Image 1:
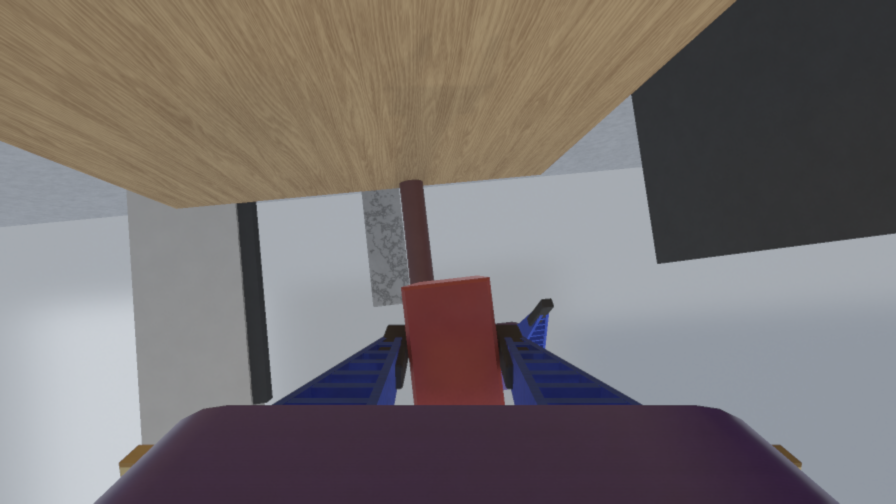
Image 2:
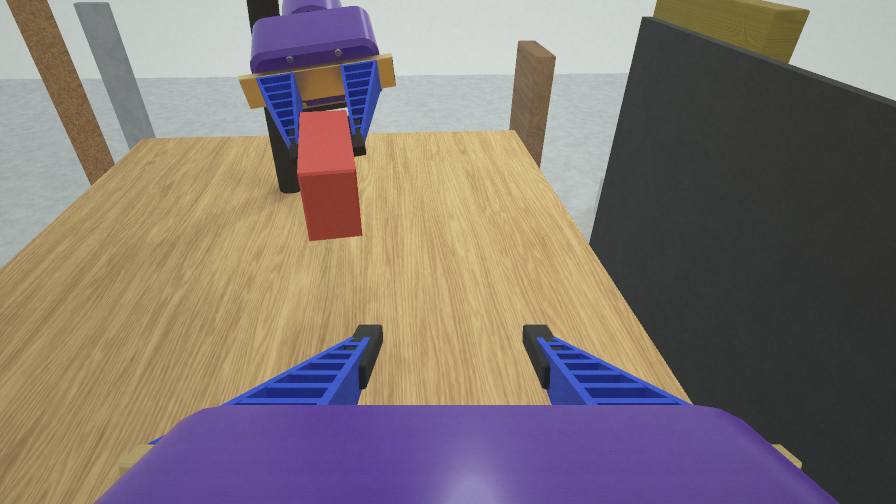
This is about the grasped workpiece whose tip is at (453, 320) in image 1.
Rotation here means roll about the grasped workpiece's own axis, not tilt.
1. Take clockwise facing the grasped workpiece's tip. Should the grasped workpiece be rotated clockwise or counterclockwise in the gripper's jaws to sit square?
Counterclockwise

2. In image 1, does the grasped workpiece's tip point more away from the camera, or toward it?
Away

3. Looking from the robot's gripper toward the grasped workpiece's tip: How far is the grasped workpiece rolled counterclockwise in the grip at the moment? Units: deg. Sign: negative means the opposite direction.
7

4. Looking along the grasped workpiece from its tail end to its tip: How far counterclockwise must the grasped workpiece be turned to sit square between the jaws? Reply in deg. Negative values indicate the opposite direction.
-7
